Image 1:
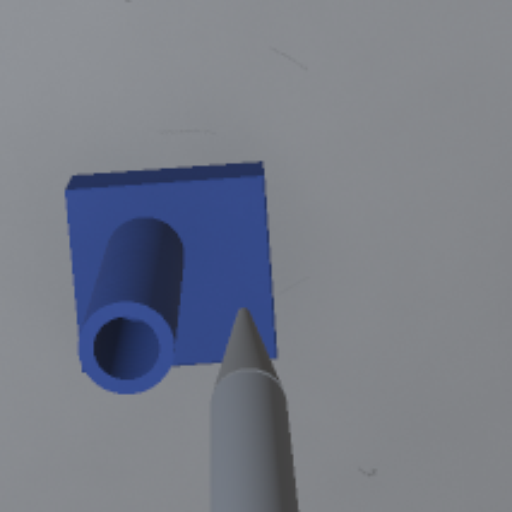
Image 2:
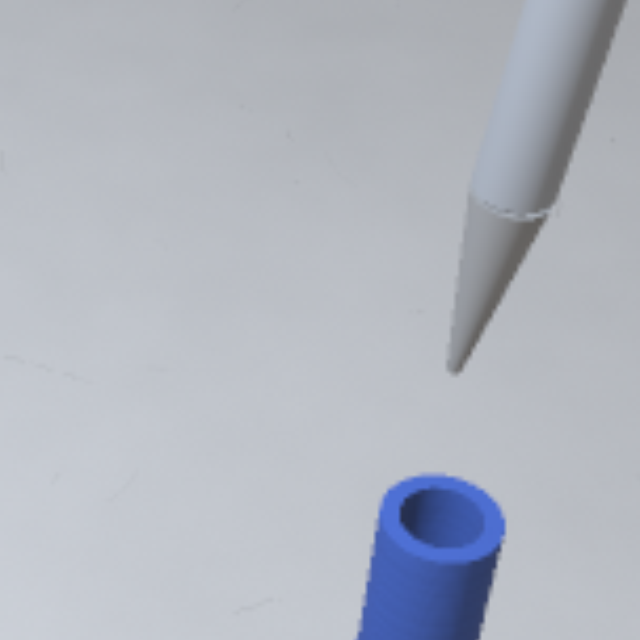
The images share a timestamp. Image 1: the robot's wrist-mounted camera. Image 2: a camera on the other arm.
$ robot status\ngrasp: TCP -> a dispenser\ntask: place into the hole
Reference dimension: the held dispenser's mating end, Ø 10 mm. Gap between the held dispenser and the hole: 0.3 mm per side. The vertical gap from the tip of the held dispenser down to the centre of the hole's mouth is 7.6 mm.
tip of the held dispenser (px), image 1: (243, 314)
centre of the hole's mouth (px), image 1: (126, 348)
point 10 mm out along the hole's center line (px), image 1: (122, 370)
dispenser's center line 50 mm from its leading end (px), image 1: (252, 478)
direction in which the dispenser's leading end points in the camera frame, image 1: [-0.01, -0.26, 0.97]
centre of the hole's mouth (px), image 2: (441, 517)
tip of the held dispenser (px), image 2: (454, 368)
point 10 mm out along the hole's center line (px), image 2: (453, 462)
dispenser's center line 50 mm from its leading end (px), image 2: (557, 55)
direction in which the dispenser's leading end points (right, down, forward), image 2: [-0.02, 0.72, 0.69]
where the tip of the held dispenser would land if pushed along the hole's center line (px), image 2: (445, 410)
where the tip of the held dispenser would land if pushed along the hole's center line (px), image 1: (243, 299)
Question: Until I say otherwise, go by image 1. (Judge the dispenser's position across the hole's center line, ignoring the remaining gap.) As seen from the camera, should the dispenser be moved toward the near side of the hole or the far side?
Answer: far
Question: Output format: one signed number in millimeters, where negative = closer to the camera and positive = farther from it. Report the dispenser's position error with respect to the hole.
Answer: -9.6
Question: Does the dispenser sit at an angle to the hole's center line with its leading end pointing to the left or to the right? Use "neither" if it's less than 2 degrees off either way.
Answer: neither
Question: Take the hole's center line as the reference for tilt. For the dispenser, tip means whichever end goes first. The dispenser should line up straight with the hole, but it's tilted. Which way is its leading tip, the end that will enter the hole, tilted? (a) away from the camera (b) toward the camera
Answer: b
